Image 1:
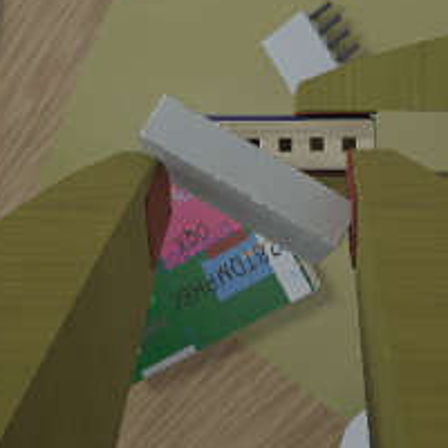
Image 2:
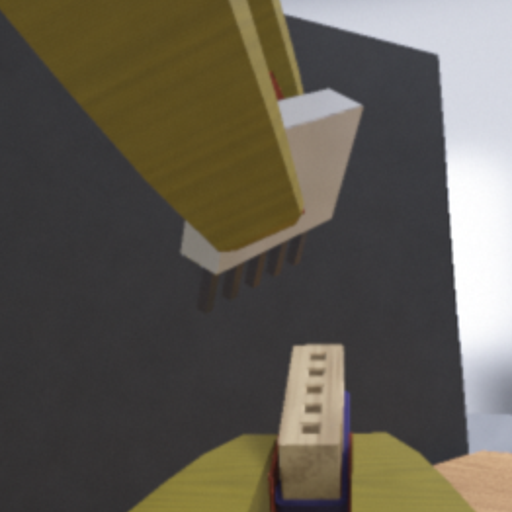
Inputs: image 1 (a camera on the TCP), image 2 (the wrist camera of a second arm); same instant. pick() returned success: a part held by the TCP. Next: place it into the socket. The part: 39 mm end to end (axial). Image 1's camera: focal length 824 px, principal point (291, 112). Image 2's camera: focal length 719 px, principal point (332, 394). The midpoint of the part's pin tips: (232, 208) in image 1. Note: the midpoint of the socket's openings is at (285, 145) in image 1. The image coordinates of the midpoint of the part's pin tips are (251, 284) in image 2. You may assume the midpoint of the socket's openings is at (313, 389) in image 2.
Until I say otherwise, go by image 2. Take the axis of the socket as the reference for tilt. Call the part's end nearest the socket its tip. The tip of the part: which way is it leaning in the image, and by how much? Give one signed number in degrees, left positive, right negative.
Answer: 15.3°

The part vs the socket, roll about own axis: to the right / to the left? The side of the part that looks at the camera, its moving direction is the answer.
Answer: Left

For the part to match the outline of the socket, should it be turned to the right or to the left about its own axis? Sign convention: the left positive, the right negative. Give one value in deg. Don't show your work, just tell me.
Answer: -30.3

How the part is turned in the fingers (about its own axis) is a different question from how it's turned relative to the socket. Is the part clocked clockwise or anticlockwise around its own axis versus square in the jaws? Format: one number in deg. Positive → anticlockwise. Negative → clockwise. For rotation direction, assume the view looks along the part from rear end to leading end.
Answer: -28.8

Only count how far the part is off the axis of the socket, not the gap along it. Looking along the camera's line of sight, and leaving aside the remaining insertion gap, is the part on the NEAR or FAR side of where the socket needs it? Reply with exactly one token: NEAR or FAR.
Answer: FAR

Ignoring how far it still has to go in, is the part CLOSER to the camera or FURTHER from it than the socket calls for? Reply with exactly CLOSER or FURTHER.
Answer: FURTHER

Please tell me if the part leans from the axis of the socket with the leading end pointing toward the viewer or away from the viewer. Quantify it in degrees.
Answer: 12.0° away

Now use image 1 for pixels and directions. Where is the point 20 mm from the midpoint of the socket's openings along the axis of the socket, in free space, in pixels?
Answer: (283, 148)

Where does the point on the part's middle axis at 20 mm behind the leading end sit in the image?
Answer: (241, 191)

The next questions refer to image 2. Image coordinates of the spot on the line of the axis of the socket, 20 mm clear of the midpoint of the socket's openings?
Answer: (310, 305)

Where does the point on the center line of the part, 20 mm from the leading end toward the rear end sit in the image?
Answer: (269, 202)

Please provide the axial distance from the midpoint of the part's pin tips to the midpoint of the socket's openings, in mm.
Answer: 20.4

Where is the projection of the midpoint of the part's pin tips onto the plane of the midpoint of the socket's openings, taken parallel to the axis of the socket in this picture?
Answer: (259, 365)

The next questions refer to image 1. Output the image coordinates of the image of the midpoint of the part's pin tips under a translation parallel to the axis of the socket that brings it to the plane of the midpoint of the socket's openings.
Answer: (240, 199)

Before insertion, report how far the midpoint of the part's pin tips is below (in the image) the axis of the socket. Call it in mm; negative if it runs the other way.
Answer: +13.6

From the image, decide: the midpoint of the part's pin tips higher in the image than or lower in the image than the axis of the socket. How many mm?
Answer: 13.6 mm lower

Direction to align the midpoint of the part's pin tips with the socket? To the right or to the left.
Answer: Right
